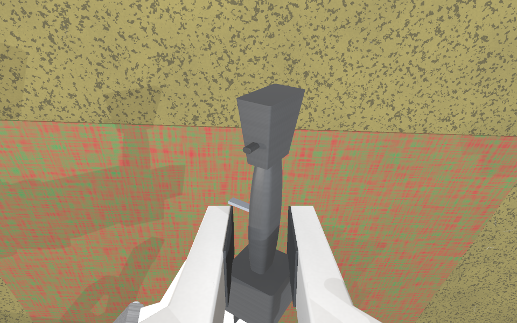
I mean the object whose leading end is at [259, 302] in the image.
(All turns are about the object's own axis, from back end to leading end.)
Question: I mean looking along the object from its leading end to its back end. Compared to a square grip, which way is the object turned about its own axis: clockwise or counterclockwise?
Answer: counterclockwise

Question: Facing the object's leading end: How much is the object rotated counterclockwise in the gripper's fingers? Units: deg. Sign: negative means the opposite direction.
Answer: 31

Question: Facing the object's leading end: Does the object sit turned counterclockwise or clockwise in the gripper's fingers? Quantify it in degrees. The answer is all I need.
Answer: counterclockwise, 31°
